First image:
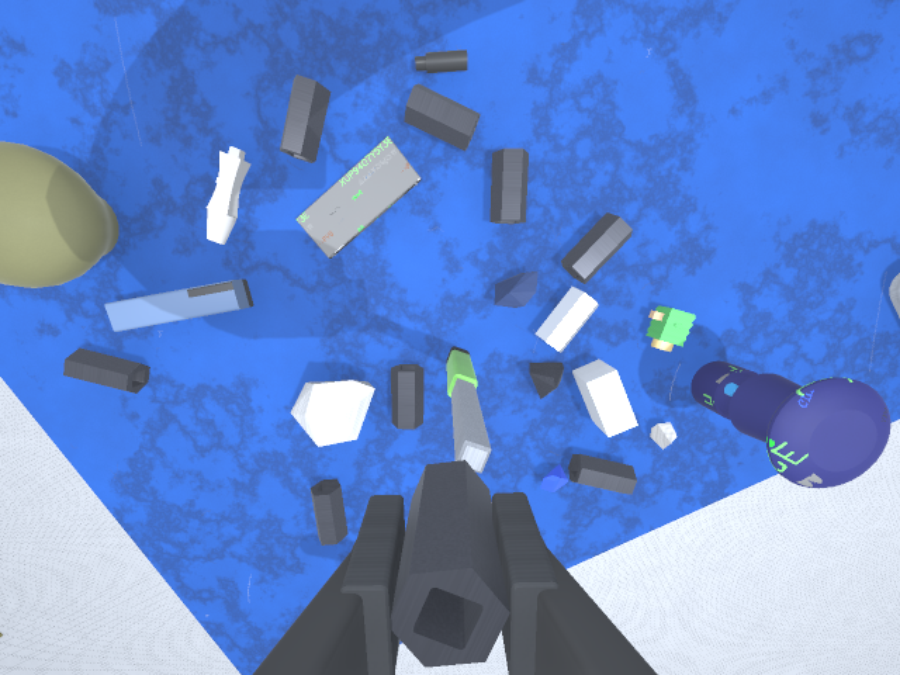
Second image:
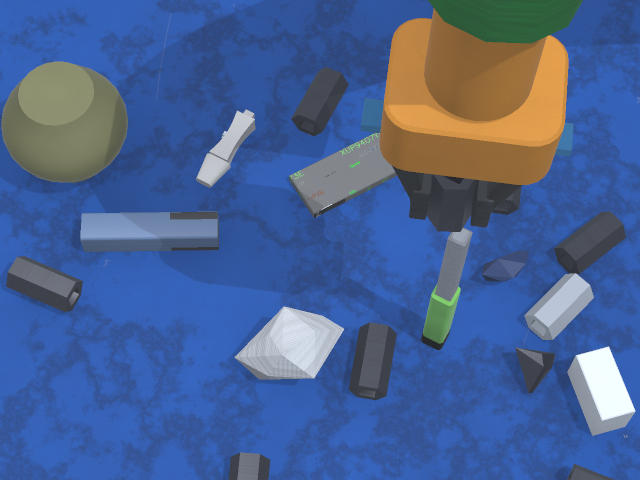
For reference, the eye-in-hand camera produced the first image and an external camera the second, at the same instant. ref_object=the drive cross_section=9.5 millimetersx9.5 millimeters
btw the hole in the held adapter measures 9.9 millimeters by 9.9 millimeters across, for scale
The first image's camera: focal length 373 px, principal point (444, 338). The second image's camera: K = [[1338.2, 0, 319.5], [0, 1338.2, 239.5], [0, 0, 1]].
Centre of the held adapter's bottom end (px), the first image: (450, 493)
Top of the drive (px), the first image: (473, 458)
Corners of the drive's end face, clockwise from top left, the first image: (466, 444), (489, 452), (480, 472), (458, 465)
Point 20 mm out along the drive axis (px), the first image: (479, 496)
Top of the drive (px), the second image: (460, 234)
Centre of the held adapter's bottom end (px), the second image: (448, 215)
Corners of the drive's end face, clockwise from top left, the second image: (456, 224), (471, 231), (464, 244), (449, 237)
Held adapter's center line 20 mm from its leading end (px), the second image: (451, 193)
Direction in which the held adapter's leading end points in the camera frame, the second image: [0.01, 0.49, 0.87]
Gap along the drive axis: 18.5 mm
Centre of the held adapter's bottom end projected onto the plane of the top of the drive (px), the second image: (444, 232)
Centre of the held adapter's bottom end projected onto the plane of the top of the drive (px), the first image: (449, 459)
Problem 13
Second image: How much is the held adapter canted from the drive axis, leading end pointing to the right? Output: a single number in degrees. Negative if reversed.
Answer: 2.0
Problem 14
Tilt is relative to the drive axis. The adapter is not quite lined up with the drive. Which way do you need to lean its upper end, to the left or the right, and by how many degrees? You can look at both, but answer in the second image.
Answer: To the right, 2.0°
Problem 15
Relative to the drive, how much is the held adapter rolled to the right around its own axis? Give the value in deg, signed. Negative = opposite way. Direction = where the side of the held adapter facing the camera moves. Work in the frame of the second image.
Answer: -1.9
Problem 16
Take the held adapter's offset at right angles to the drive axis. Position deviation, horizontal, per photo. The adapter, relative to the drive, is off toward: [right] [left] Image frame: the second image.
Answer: Left
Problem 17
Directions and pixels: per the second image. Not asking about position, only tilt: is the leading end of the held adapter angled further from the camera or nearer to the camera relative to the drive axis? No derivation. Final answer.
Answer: Nearer
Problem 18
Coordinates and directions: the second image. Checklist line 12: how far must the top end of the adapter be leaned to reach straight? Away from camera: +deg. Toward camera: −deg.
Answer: -2.4°
